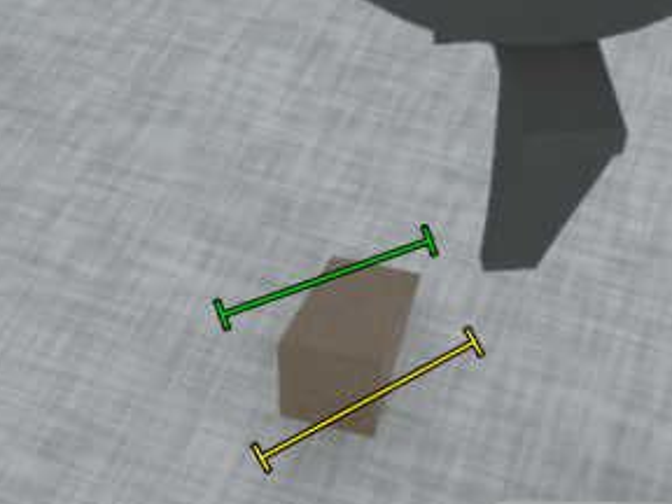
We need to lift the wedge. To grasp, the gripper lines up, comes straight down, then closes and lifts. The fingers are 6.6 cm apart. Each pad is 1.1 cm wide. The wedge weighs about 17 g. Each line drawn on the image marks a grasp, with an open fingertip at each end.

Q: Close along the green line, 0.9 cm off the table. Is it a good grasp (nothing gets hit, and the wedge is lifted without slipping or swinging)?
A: No.
